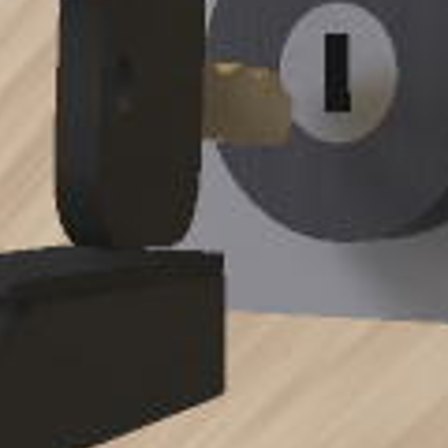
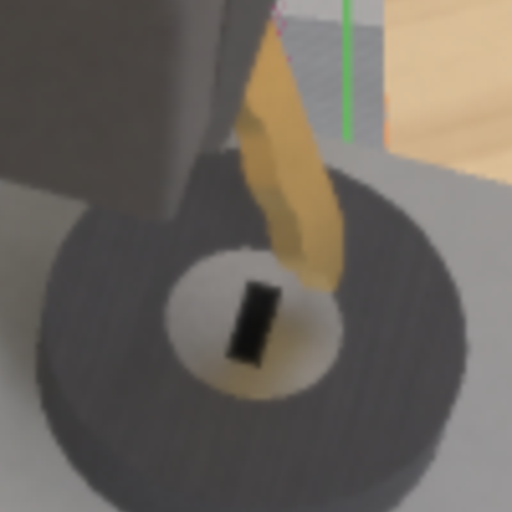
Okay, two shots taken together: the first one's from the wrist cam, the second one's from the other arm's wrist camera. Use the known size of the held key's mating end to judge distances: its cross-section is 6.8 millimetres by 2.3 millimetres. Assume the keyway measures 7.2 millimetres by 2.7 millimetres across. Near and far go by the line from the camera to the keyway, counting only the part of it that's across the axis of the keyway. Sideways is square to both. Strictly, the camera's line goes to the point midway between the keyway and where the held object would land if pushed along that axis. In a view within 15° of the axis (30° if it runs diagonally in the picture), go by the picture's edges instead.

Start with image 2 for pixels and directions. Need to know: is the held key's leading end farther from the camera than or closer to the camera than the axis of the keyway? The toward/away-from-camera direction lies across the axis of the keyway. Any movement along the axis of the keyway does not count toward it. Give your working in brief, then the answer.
Image 2: tip at (323, 278), keyway at (253, 323)
Image 1: tip at (281, 108), keyway at (337, 72)
Let g be the gap along the axis, d the offset away from image 2's camera, and s the offset to the right in image 2
s ≈ 3.9 mm
In image 2 it looks 4.4 mm out along the axis: 0.52 g + 0.85 d - 0.01 s = 4.4
In image 1 it looks 3.3 mm across the axis (down is positive): 1.0 d + 0.04 s = 3.3
Solving: g = 3.4 mm, d = 3.1 mm
Final answer: Farther

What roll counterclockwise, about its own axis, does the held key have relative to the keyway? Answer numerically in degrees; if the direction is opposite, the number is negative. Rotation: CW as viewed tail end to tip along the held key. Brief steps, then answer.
Across its tip, its midline runs from (308, 277) to (338, 280)
Matched to the keyway, that would run from (307, 277) to (338, 280)
So it's rolled about 2° clockwise
Final answer: -2

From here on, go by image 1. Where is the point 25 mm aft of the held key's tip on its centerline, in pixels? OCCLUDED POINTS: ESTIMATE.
(197, 96)

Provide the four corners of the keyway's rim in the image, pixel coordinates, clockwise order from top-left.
(324, 33), (349, 32), (350, 112), (326, 112)

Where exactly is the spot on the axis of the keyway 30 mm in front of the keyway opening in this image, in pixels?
(130, 70)

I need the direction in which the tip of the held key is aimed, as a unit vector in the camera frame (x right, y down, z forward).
[0.30, 0.07, 0.95]

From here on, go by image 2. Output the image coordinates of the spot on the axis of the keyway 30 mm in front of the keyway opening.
(314, 94)

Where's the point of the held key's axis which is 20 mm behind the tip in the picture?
(265, 120)

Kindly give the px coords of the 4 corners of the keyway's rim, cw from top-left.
(247, 278), (283, 288), (259, 368), (223, 358)

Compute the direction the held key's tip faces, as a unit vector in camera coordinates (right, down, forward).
[0.39, 0.55, 0.74]

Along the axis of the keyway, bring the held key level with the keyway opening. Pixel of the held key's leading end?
(316, 302)

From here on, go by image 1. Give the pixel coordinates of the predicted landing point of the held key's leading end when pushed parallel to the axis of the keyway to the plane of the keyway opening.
(302, 108)
